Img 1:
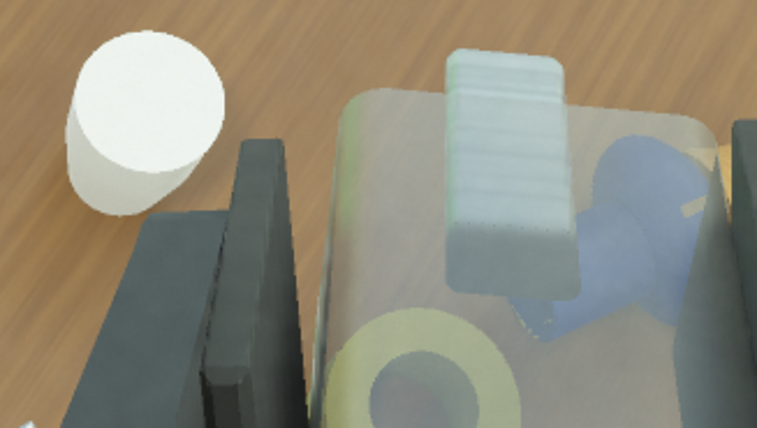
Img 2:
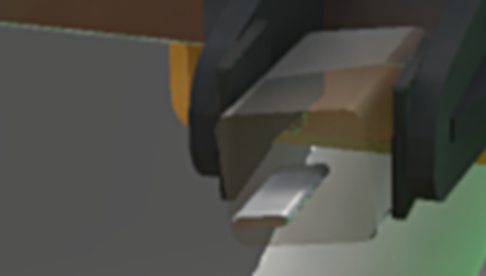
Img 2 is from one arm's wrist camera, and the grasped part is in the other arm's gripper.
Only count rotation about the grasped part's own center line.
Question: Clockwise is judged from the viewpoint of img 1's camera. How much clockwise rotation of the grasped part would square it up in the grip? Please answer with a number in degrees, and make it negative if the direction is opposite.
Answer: -9
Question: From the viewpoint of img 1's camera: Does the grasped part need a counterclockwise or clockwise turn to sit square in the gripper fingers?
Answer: Counterclockwise
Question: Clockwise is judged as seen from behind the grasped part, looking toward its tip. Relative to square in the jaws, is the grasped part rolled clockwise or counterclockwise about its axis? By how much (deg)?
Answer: 9° clockwise
